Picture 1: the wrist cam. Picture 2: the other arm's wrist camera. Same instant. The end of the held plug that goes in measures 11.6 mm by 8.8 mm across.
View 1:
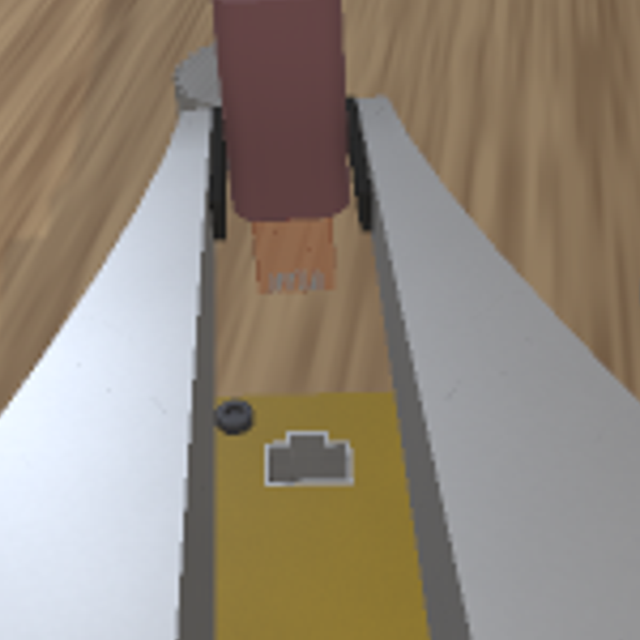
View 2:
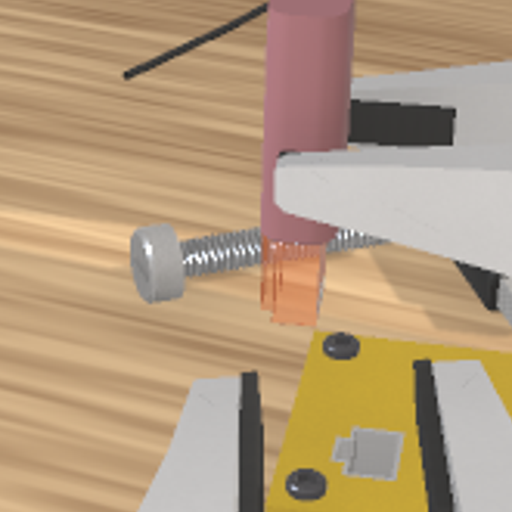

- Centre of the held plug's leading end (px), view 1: (296, 278)
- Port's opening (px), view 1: (307, 463)
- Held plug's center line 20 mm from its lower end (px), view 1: (288, 170)
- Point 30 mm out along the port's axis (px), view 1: (297, 315)
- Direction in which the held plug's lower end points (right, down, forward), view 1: [0.10, 0.85, 0.52]
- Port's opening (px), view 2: (373, 453)
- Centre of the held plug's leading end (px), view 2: (298, 306)
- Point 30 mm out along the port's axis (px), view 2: (386, 290)
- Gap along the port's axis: 25.8 mm
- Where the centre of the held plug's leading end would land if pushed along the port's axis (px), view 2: (292, 444)
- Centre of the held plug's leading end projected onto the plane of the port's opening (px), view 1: (304, 400)
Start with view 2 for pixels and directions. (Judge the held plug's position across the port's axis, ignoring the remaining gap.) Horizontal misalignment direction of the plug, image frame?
left
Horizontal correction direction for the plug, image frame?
right
